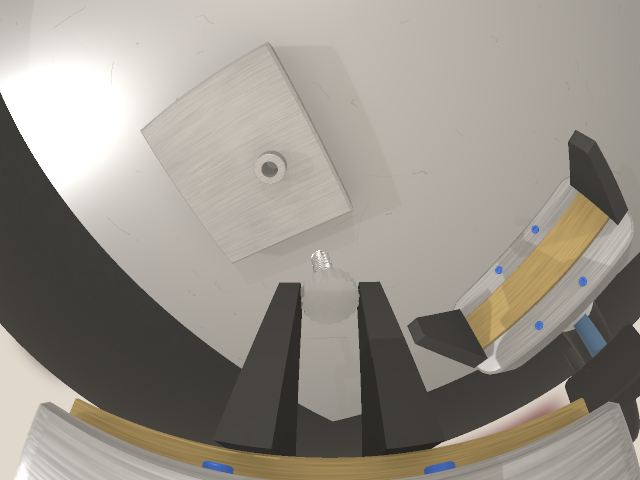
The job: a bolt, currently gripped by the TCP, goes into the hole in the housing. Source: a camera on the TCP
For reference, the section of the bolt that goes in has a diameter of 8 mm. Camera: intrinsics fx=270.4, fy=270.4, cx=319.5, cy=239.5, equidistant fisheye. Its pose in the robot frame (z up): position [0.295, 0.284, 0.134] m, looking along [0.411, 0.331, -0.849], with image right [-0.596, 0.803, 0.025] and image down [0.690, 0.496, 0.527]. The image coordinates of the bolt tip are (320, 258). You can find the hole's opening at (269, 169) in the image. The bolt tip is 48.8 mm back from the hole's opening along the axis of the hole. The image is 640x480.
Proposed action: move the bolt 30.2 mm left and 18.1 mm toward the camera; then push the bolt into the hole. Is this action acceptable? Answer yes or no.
No. Swing the bolt's rear end 3.4° left and 8.5° away from the camera, pivoting on its tip. Then make that move, and push it straight in.
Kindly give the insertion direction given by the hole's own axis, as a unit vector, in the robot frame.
[0.00, 0.00, -1.00]
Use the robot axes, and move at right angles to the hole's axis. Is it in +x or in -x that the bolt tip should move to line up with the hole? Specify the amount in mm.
-x, 3.4 mm
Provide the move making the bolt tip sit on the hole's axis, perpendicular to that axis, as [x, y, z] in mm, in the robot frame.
[-3.4, -35.1, 0.0]
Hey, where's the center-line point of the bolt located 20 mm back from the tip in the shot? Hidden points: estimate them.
(326, 284)
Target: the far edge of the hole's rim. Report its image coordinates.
(268, 177)
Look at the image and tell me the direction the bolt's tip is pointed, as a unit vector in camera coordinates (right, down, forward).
[-0.11, -0.41, 0.91]
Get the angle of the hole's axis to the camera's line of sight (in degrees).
19.0°
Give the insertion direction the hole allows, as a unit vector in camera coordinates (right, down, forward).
[-0.02, -0.53, 0.85]
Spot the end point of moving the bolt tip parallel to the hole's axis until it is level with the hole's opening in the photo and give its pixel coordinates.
(318, 208)
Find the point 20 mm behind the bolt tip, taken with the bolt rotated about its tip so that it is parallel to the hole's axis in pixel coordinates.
(321, 290)
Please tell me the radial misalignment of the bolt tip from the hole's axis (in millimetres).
35.2 mm
